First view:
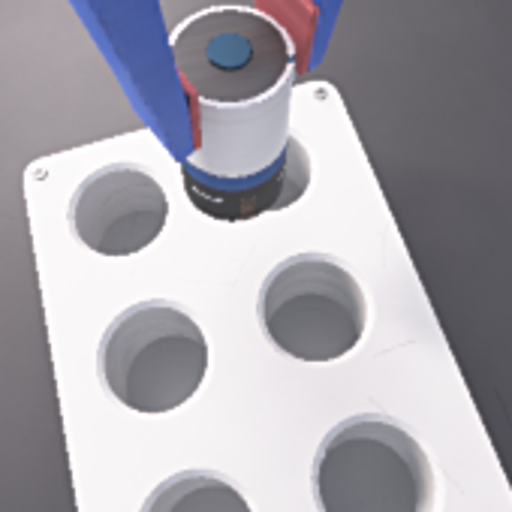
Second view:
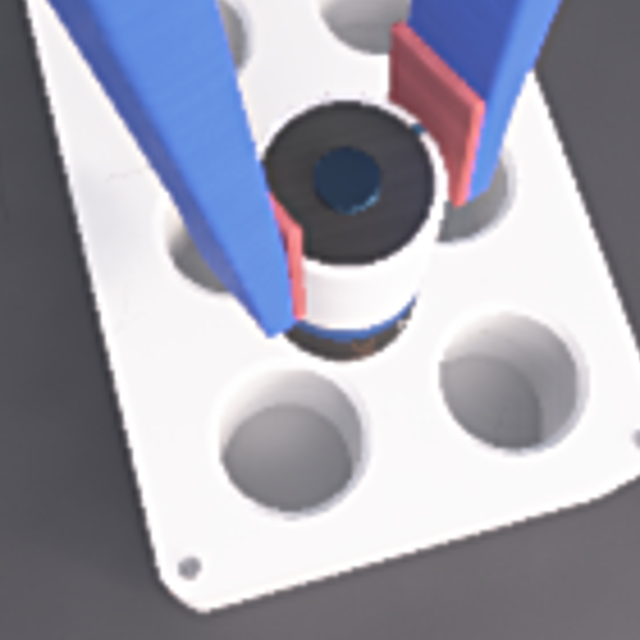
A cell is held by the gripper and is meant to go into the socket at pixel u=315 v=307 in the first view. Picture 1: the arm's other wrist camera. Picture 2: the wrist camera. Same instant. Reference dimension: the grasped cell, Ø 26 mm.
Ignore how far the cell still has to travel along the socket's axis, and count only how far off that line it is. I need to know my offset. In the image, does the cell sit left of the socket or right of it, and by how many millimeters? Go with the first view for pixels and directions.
Left of it, 20.2 mm
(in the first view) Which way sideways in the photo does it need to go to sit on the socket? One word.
right
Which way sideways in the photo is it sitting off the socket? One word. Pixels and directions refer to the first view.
left
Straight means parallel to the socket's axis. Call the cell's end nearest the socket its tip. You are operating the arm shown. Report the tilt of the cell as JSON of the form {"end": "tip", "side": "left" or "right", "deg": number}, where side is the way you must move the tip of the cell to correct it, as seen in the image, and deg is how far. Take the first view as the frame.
{"end": "tip", "side": "right", "deg": 3}
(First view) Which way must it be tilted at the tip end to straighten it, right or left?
right
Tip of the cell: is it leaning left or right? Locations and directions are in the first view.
Left.
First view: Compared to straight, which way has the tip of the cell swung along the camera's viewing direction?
Toward the camera
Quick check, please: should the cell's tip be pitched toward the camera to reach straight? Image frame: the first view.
No
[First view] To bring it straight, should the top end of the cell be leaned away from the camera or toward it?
Lean it 3 degrees toward the camera.
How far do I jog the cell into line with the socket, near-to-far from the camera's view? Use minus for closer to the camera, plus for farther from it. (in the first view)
-25.2 mm
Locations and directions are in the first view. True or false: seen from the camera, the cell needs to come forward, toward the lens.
True
